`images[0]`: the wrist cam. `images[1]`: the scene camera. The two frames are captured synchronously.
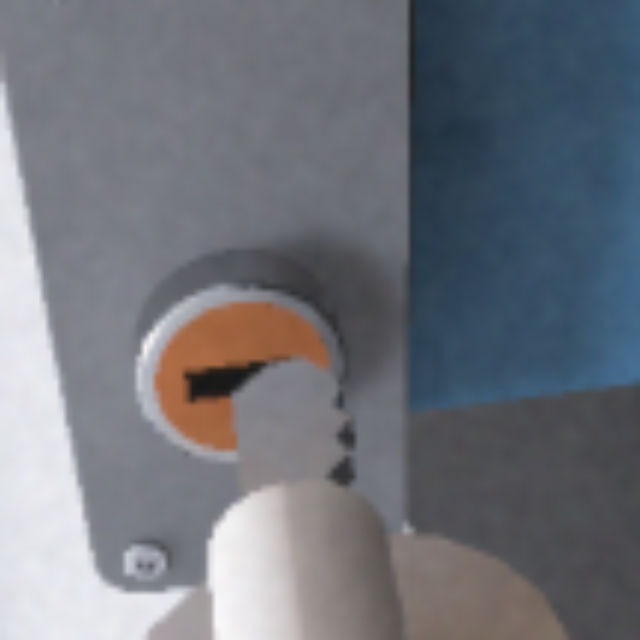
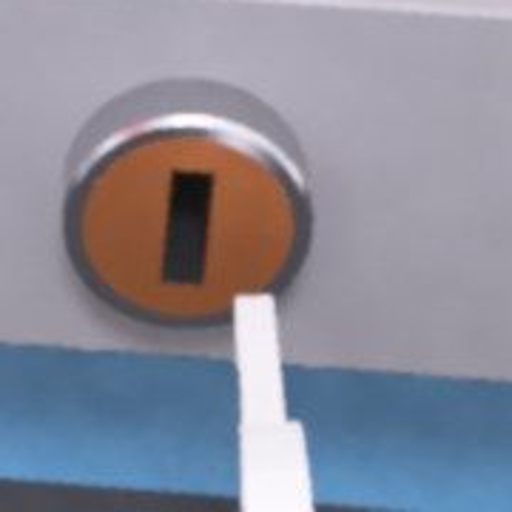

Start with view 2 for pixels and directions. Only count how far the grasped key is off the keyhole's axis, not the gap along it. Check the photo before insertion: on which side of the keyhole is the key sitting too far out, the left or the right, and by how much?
The right, 4.2 mm
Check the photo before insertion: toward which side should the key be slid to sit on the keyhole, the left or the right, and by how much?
The left, 4.2 mm
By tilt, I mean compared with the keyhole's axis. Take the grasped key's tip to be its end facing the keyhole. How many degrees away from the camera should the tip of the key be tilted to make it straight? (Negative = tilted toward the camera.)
-2°
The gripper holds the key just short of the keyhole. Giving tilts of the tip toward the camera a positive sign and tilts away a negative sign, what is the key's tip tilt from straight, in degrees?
-2°
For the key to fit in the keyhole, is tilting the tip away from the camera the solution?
No
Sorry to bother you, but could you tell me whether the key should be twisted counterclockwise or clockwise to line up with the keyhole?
Clockwise
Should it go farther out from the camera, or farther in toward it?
Farther in toward the camera, 3.9 mm.
